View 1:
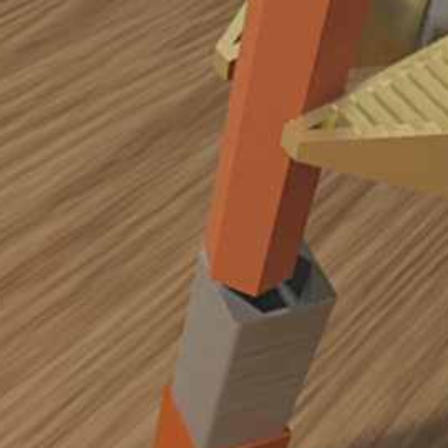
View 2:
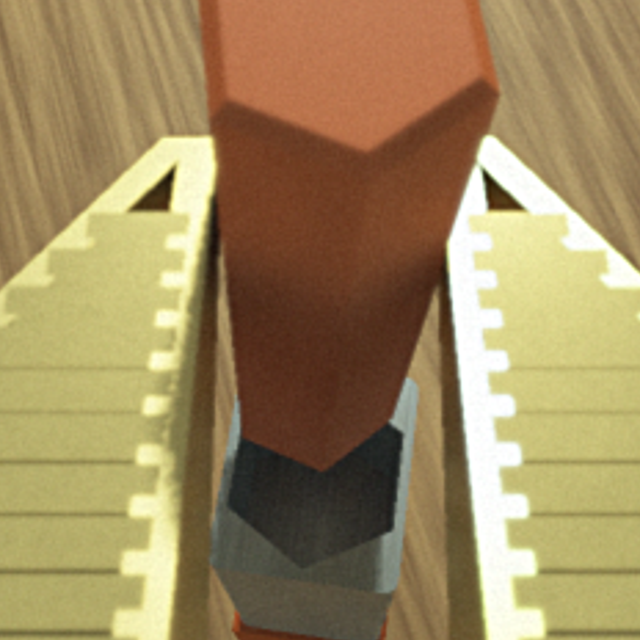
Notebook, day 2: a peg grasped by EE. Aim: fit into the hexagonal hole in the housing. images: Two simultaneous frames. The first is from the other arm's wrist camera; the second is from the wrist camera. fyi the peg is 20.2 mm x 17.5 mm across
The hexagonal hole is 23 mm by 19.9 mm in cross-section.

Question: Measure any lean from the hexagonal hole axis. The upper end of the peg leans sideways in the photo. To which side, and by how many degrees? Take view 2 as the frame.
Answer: Right, 2°

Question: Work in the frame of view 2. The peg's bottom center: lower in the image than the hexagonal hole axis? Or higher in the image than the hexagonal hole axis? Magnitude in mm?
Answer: Higher, 7.7 mm

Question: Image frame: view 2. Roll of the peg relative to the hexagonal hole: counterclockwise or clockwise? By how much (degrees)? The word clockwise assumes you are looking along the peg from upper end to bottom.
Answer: Counterclockwise, 15°
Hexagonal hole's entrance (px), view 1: (267, 273)
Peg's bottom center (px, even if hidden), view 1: (246, 264)
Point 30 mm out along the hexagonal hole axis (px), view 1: (295, 179)
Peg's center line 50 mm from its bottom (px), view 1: (289, 75)
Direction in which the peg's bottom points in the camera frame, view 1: [-0.11, 0.72, 0.69]
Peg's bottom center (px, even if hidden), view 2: (311, 387)
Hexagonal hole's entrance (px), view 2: (316, 469)
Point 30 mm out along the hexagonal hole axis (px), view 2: (313, 396)
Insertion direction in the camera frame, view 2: [0.00, 0.50, 0.87]
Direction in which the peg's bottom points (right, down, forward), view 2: [-0.04, 0.49, 0.87]
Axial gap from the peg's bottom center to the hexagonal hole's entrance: 7.5 mm
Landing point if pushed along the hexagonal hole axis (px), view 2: (312, 406)
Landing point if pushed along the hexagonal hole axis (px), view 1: (240, 286)

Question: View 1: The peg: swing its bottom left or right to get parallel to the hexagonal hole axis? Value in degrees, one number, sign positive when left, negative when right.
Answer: +1

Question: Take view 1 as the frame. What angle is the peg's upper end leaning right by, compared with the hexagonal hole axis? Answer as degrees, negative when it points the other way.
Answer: -1
